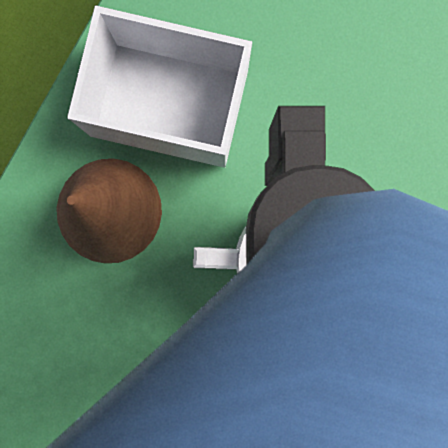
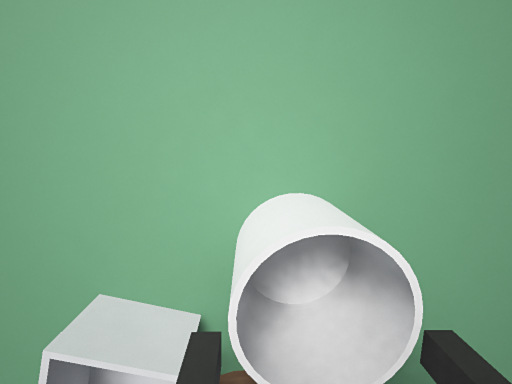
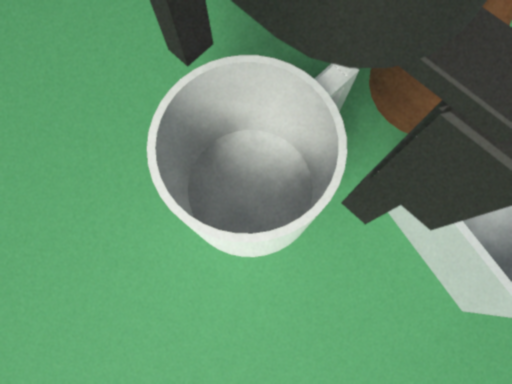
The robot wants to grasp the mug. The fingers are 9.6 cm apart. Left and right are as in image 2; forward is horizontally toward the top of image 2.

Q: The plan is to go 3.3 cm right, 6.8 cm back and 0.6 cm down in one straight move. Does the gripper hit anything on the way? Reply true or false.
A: false
